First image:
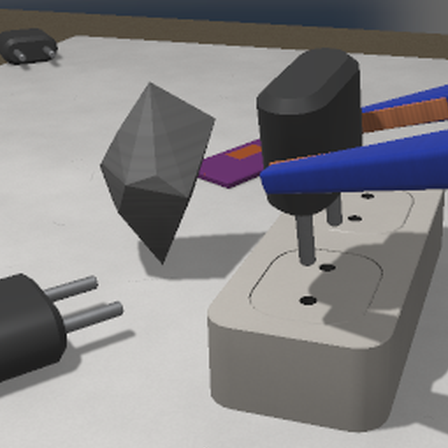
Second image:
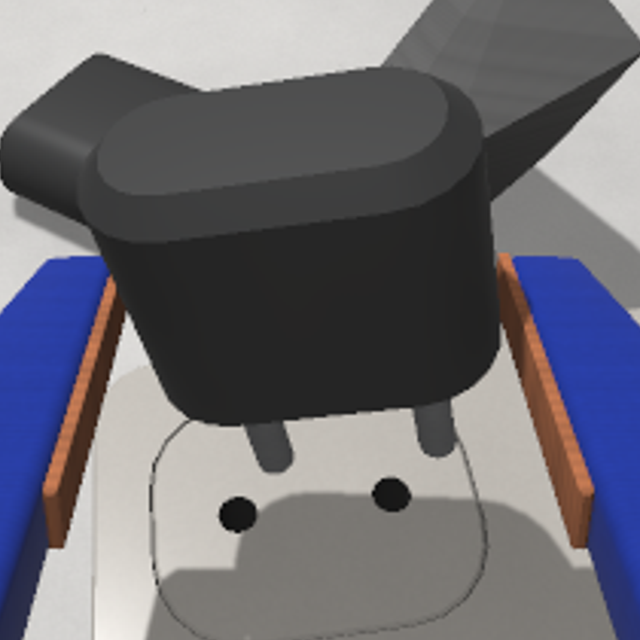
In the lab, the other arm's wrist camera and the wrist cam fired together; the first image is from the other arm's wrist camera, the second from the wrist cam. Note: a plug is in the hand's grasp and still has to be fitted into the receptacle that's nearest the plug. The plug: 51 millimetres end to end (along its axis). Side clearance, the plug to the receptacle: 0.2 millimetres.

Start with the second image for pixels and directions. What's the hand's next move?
Tilt the plug's back end 10° to the right, pivoting on its tip. Turn it 8° anticlockwise, as seen from its back end. Move the plug 4.7 mm to the left and 1.2 mm nearer to the camera. Then guide it straight in.
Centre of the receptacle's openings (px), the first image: [317, 283]
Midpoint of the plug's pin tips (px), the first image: [321, 242]
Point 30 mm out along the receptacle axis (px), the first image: [318, 180]
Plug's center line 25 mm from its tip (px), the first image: [315, 163]
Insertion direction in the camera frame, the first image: [0.00, 0.95, 0.32]
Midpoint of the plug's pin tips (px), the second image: [356, 451]
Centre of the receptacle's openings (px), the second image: [315, 504]
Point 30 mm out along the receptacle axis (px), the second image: [317, 353]
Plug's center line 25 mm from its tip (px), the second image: [320, 317]
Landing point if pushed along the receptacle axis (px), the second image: [354, 497]
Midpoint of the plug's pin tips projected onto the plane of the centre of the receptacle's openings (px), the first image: [321, 274]

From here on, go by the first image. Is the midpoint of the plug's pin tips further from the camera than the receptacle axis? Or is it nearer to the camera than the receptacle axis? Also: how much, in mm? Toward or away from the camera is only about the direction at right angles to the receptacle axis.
4.8 mm further
